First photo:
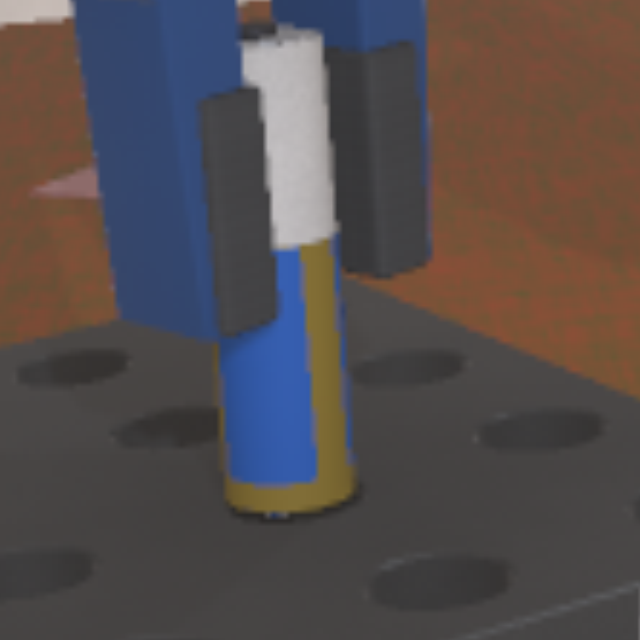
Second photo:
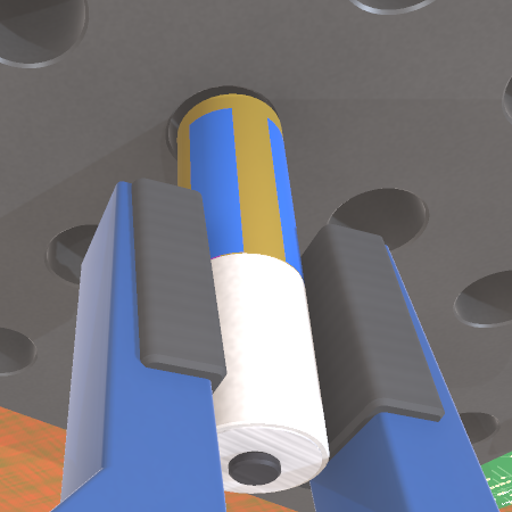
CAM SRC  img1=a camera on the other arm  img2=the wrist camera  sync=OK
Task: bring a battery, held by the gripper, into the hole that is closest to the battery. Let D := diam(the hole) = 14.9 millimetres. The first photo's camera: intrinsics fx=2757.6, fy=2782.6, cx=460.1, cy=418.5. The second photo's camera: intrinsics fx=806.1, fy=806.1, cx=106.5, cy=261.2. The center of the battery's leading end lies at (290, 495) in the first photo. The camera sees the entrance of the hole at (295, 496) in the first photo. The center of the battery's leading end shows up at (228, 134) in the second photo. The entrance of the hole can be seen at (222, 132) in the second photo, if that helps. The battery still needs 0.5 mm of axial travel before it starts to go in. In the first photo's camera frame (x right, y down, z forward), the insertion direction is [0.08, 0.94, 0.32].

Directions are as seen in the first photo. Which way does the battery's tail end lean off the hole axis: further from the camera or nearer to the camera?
Further

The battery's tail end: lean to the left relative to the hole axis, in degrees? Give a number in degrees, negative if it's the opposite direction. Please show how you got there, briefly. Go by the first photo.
Tip at (290, 495)
50 mm back along its center line: (253, 36)
If it were straight, that would be at (240, 41)
The difference has a component of 13.4 px to the right
At about 9.6 px/mm, that's 13.4 / 9.6 = 1.4 mm
Its tail end leans asin(1.4 / 50) = 2° that way, so its tip points to the left
=> -2

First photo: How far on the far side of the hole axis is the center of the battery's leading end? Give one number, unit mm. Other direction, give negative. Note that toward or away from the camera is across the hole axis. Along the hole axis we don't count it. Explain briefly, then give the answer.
The first photo: tip at (290, 495), hole at (295, 496)
The second photo: tip at (228, 134), hole at (222, 132)
Let g be the gap along the axis, d the offset away from the first photo's camera, and s the offset to the right in the first photo
s ≈ -0.5 mm
In the first photo it looks 0.2 mm out along the axis: 0.94 g + 0.34 d = 0.2
In the second photo it looks 0.9 mm across the axis (right is positive): -0.95 d - 0.3 s = 0.9
Solving: g = 0.5 mm, d = -0.8 mm
=> -0.8
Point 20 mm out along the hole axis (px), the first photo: (276, 321)
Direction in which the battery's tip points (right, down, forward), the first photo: [0.06, 0.96, 0.27]
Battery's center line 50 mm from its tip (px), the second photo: (254, 462)
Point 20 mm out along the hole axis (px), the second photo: (237, 236)
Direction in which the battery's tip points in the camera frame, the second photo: [0.05, -0.74, 0.67]
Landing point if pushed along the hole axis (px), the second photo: (228, 132)
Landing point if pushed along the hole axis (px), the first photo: (291, 499)

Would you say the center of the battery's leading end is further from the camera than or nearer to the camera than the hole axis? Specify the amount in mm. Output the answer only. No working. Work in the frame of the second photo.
Further, 0.2 mm
